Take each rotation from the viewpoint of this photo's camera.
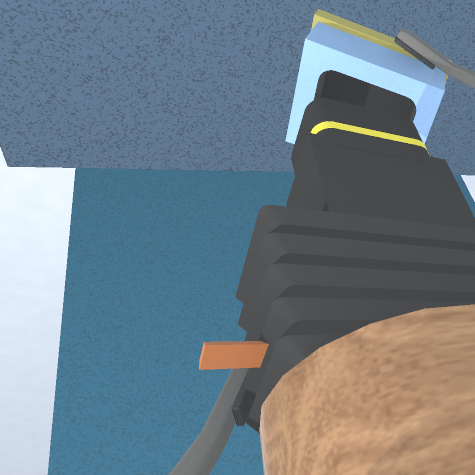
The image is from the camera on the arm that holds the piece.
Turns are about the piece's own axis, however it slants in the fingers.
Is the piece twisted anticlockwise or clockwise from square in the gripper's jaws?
clockwise
